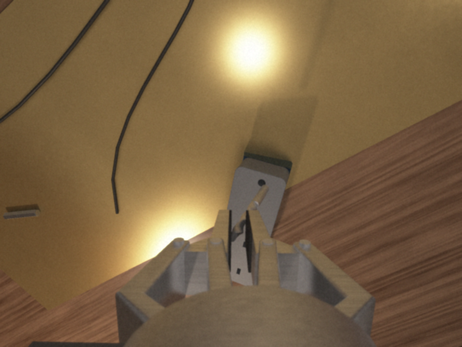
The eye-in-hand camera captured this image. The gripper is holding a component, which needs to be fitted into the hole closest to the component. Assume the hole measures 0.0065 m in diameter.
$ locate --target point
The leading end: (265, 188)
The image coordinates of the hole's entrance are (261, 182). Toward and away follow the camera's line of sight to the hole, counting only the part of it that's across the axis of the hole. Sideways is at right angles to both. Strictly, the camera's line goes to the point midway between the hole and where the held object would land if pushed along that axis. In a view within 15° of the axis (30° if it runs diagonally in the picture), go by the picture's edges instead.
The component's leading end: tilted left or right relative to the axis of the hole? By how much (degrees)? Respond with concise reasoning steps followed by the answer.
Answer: Leading end at (265, 188)
50 mm back along its center line: (247, 215)
If it were straight, that would be at (251, 219)
The difference has a component of 4.8 px left
At about 1.65 px/mm, that's 4.8 / 1.65 = 2.9 mm
Its tail end leans asin(2.9 / 50) = 3° that way, so its leading end points right
Answer: Right, 3°
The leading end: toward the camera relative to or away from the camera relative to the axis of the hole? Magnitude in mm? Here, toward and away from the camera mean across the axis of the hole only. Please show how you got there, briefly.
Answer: Leading end at (265, 188), hole at (261, 182)
Gap along the axis ≈ 11.2 mm
Pushed straight in, it lands at (267, 183)
Its miss has a component of 2.5 px toward the camera
Scale that way ≈ 1.12 px/mm
Offset = 2.5 / 1.12 = 2.2 mm
Answer: Toward, 2.2 mm
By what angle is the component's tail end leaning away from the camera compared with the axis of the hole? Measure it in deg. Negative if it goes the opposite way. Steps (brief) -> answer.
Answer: If it were straight, the component would be seen about 24° from end-on
It's seen about 23° from end-on
Its tail end leans 24 - 23 = 1° toward the camera, so its leading end points away from the camera
Answer: -1
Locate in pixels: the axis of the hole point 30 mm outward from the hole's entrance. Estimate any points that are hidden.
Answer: (254, 197)
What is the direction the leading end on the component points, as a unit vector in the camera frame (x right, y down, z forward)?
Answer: [0.33, -0.29, 0.90]
